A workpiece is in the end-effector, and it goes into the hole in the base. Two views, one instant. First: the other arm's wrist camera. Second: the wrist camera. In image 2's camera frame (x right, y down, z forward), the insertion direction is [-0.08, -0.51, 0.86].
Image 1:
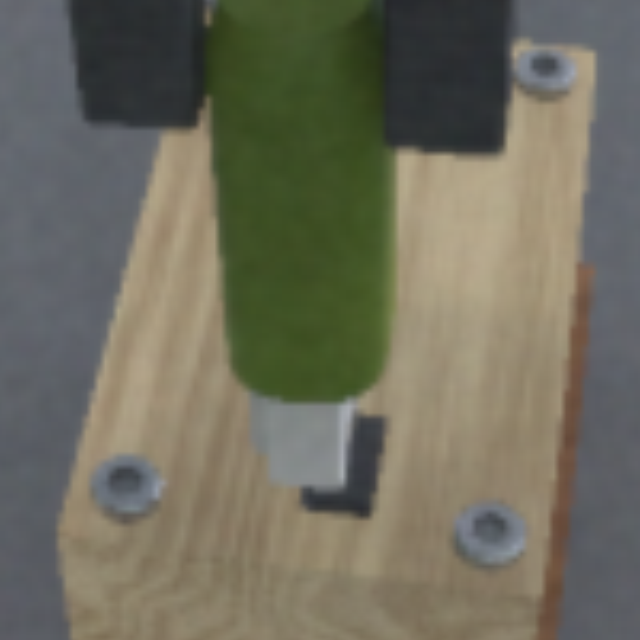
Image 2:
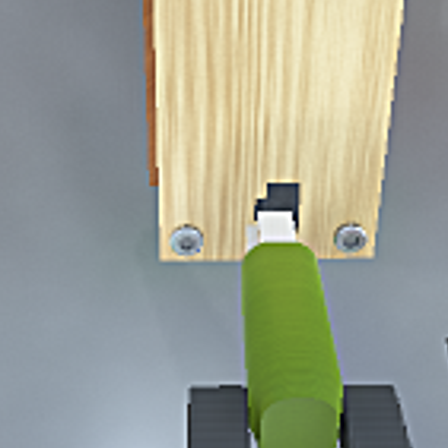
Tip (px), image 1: (315, 438)
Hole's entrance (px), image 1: (343, 462)
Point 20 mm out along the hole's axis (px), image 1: (348, 328)
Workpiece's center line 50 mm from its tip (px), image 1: (301, 31)
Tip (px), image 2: (273, 236)
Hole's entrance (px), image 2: (282, 209)
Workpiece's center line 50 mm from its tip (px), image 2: (295, 405)
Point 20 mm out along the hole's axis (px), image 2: (293, 262)
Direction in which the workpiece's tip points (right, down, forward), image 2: [-0.04, -0.50, 0.87]
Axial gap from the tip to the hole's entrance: 6.6 mm
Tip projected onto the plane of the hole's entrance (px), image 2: (270, 219)
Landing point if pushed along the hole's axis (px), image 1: (314, 480)
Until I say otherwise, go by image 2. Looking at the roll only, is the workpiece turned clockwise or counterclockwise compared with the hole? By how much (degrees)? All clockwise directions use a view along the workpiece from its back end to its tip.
0°
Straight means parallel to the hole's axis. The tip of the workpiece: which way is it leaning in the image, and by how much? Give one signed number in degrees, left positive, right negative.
-2°
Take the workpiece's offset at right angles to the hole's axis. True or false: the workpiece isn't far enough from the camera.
False
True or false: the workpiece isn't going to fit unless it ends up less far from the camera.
True
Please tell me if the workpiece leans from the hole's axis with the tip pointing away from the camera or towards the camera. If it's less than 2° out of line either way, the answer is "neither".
neither
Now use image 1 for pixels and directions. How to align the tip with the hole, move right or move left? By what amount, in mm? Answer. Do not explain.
Right, 2.7 mm
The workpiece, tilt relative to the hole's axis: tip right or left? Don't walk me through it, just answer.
Right
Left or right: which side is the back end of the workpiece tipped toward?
Left
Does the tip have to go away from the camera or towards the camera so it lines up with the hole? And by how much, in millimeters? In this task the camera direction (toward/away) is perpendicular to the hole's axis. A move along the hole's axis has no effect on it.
Away, 2.2 mm
